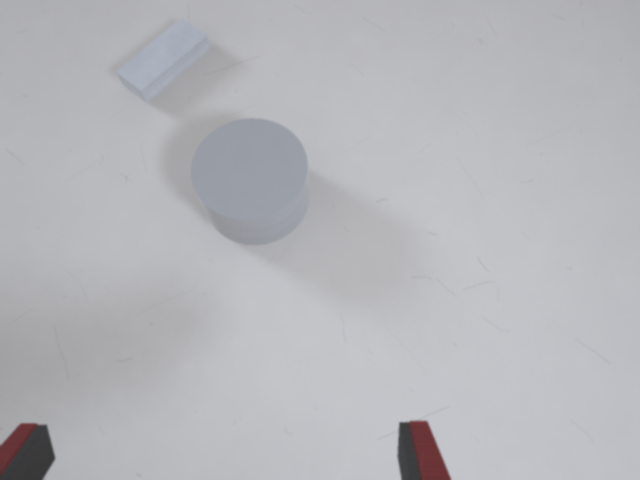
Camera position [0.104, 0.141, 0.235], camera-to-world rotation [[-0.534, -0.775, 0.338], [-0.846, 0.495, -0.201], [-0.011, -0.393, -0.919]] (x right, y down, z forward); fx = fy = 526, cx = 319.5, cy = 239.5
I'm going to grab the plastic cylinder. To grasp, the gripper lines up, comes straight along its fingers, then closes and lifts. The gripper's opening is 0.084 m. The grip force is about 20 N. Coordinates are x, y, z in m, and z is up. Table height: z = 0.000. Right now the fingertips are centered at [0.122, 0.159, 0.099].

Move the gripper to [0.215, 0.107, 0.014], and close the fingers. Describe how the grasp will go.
It's held firmly, and lifts cleanly.
